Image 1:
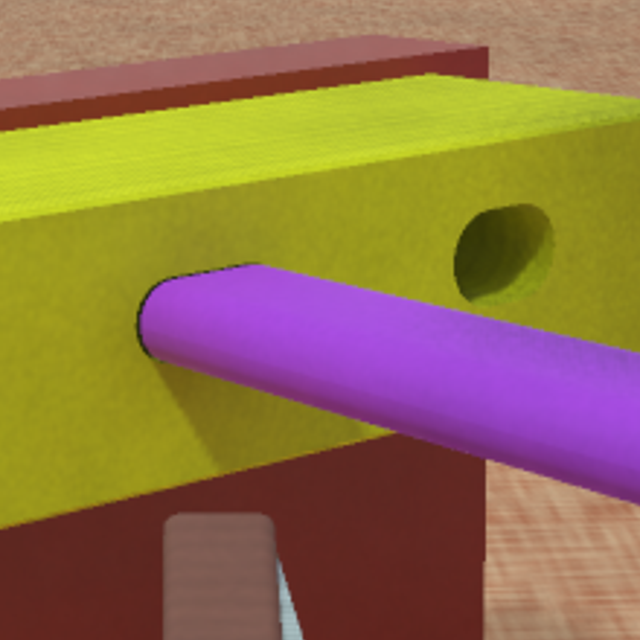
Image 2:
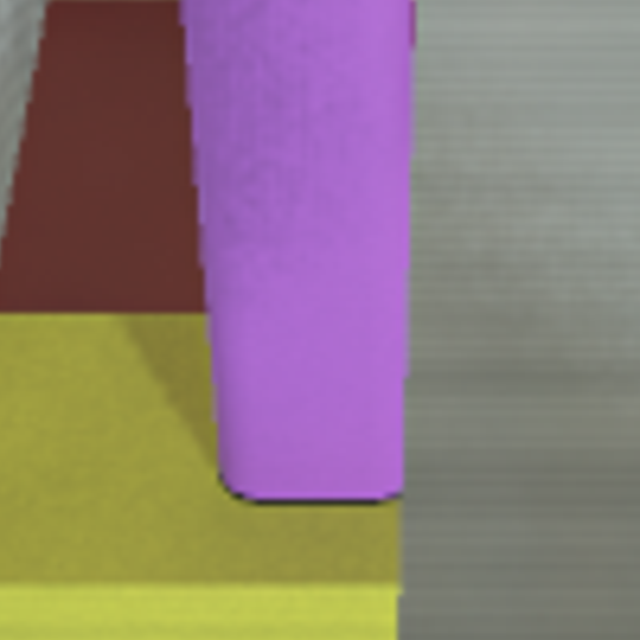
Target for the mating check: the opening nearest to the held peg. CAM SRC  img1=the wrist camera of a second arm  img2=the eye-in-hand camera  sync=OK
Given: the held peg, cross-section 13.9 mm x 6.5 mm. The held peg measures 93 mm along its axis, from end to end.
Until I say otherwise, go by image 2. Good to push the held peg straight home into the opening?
Yes. It's lined up and straight, so slide it straight in.
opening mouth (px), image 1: x=210, y=312
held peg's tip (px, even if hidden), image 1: x=210, y=312
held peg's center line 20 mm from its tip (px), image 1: x=378, y=356
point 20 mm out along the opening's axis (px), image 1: x=377, y=357
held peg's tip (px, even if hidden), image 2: x=319, y=462
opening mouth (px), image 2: x=318, y=463
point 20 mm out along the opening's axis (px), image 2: x=309, y=263
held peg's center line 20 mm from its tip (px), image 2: x=310, y=263
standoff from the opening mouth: 0 mm
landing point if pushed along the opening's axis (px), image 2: x=319, y=464
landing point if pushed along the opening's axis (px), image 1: x=209, y=311
